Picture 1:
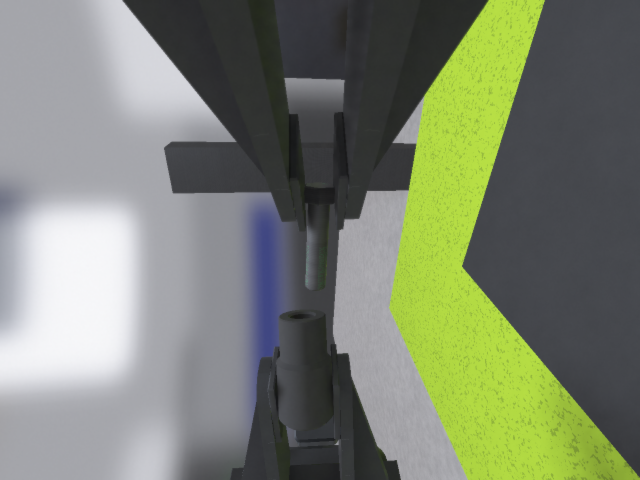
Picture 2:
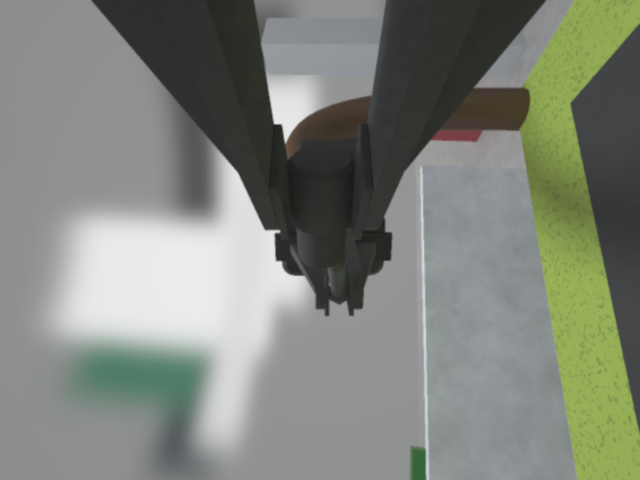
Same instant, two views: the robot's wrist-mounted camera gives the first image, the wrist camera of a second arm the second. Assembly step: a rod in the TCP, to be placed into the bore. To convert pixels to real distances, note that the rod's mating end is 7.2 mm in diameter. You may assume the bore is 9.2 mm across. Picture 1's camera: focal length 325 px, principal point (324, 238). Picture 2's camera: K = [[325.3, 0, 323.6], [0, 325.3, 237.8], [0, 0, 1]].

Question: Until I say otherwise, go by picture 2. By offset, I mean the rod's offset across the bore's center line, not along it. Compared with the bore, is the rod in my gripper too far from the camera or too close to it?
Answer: It's too far from the camera.
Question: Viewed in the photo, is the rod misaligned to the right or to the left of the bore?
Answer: Right
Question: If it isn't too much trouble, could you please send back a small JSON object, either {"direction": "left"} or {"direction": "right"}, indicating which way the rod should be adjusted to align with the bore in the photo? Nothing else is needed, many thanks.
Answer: {"direction": "left"}
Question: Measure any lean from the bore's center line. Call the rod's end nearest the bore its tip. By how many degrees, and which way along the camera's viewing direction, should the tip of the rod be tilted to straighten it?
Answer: 18° away from the camera
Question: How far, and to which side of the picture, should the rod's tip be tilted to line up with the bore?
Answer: 4° to the right
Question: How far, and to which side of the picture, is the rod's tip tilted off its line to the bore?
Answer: 4° to the left
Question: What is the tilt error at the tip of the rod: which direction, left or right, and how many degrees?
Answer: Left, 4°
